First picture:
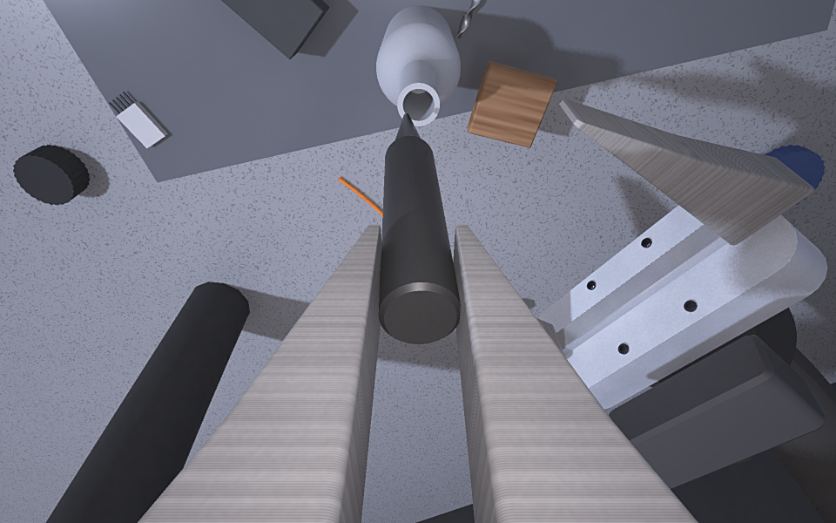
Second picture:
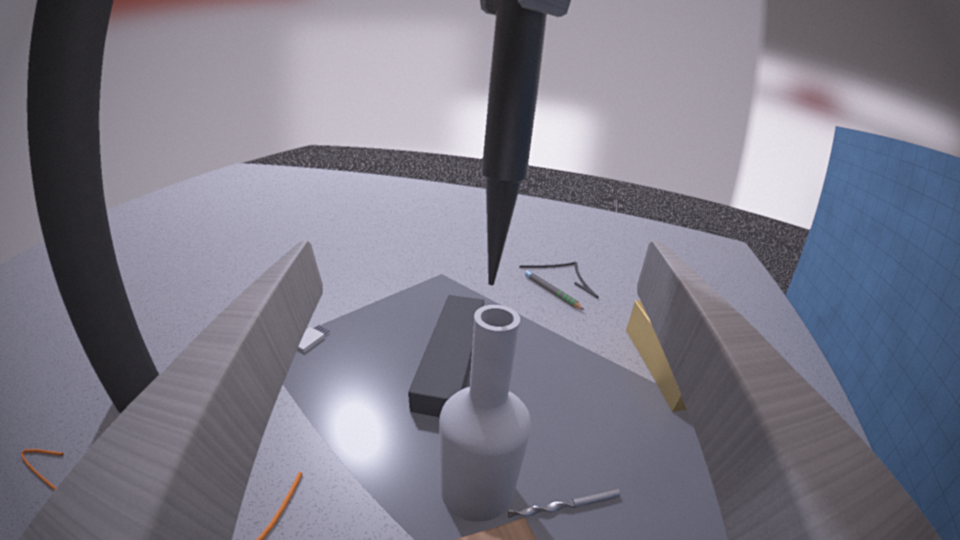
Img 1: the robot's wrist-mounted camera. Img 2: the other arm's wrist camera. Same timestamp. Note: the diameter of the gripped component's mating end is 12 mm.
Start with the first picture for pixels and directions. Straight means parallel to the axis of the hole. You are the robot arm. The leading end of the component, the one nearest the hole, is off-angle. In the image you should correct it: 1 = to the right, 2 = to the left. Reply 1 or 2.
1
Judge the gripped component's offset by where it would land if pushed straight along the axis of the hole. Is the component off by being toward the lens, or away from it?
Away from the lens, 0.8 mm.
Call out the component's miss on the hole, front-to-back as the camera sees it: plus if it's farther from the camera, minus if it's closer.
+0.8 mm
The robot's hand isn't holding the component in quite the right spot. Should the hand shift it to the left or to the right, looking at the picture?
It should shift it to the right.
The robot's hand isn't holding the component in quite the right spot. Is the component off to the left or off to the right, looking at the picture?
It's off to the left.
